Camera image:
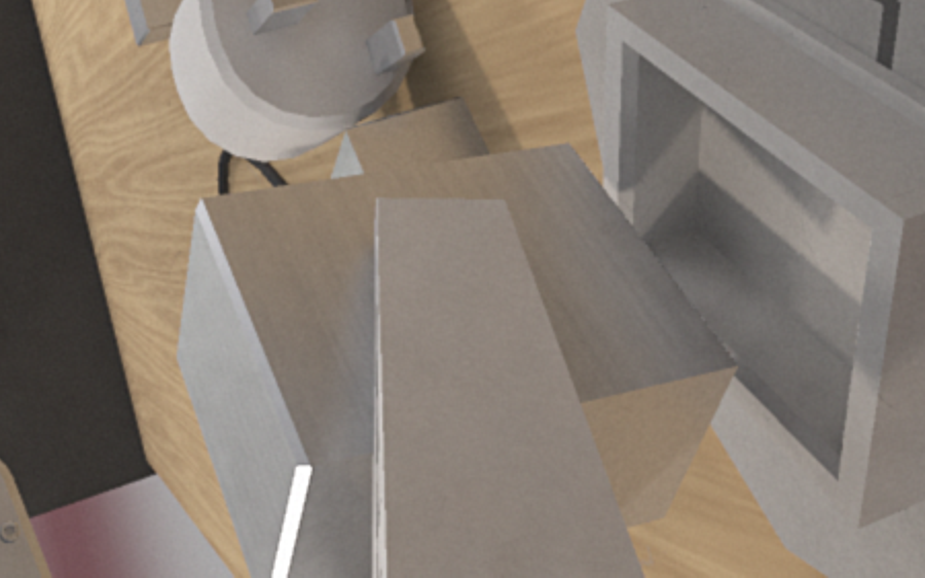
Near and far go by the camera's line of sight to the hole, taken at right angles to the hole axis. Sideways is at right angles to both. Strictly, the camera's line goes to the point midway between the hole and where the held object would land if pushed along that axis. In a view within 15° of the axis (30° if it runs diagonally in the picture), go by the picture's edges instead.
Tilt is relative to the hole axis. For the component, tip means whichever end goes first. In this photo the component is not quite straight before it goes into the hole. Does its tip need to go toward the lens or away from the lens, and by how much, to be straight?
Toward the lens, 7.1°

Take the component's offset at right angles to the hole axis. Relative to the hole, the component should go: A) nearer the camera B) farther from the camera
A

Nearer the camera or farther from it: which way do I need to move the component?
Nearer the camera.

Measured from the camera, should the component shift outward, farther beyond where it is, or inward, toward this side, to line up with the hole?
Inward

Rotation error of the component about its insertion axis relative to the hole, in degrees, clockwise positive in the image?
+11.3

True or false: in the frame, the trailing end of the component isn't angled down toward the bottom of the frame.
True

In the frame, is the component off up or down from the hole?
down

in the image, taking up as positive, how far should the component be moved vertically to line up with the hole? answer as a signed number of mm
+3.6 mm
